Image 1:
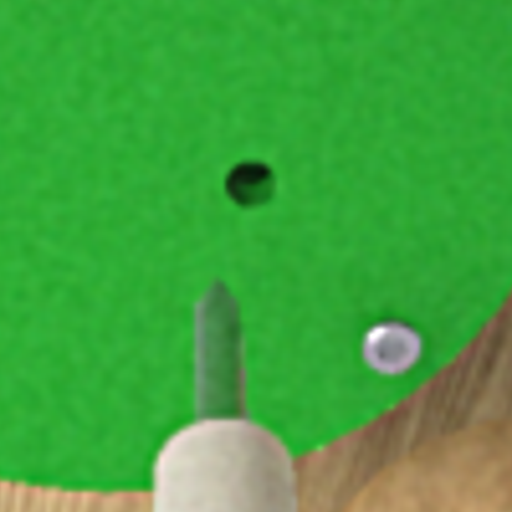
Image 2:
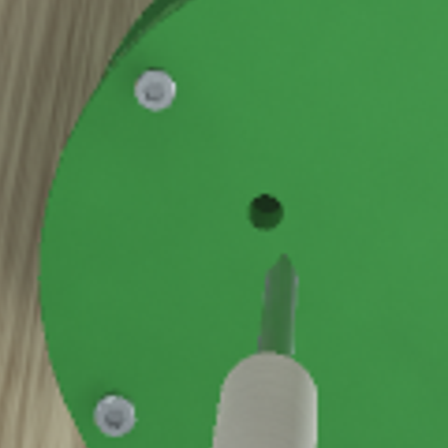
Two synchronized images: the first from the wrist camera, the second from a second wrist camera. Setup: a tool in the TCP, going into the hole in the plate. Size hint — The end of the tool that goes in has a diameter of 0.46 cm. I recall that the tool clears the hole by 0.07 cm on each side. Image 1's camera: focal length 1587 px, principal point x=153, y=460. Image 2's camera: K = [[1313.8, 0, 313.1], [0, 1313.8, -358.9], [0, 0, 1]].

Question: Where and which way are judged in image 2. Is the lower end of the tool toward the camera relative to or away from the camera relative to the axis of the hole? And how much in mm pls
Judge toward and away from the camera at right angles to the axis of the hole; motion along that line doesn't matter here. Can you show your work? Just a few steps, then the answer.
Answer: Image 2: leading end at x=284, y=255, hole at x=265, y=212
Image 1: leading end at x=217, y=280, hole at x=250, y=184
Let g be the gap along the axis, d the offset away from image 2's camera, and s the offset to the right in image 2
s ≈ 3.8 mm
In image 2 it looks 5.5 mm out along the axis: 0.42 g + 0.91 d - 0.02 s = 5.5
In image 1 it looks 9.7 mm out along the axis: 0.41 g - 0.89 d - 0.23 s = 9.7
Solving: g = 19.5 mm, d = -2.9 mm
Final answer: toward, 2.9 mm
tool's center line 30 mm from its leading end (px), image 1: x=222, y=433
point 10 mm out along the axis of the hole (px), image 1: x=253, y=221
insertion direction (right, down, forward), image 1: [0.02, -0.56, 0.83]
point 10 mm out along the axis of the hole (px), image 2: x=261, y=241
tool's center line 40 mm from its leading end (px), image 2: x=267, y=416
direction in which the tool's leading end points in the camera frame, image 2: [0.03, -0.01, 1.00]
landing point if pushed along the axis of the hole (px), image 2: x=290, y=198
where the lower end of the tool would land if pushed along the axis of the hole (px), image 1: x=214, y=202
